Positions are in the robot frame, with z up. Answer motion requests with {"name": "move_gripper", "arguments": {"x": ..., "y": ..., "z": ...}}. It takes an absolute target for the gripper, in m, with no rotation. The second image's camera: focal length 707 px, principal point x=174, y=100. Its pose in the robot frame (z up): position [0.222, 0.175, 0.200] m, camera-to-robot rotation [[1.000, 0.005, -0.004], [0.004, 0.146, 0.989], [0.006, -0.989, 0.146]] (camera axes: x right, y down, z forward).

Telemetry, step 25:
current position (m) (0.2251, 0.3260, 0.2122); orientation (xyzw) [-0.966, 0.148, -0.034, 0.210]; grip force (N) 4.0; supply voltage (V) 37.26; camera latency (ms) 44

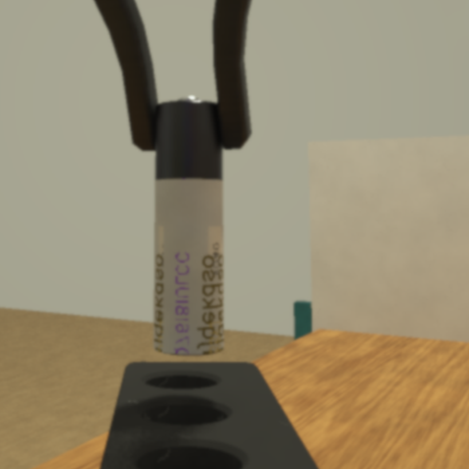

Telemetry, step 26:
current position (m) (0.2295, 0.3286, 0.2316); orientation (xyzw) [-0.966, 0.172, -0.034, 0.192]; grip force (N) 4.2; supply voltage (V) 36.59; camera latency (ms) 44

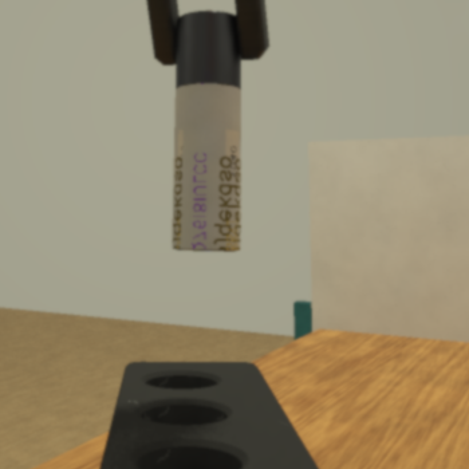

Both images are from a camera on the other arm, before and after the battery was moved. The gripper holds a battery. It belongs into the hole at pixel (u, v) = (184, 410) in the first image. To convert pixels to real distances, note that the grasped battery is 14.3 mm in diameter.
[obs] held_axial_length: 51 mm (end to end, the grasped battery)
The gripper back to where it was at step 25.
{"name": "move_gripper", "arguments": {"x": 0.2251, "y": 0.3260, "z": 0.2122}}
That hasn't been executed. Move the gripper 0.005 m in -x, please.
{"name": "move_gripper", "arguments": {"x": 0.2245, "y": 0.3286, "z": 0.2316}}
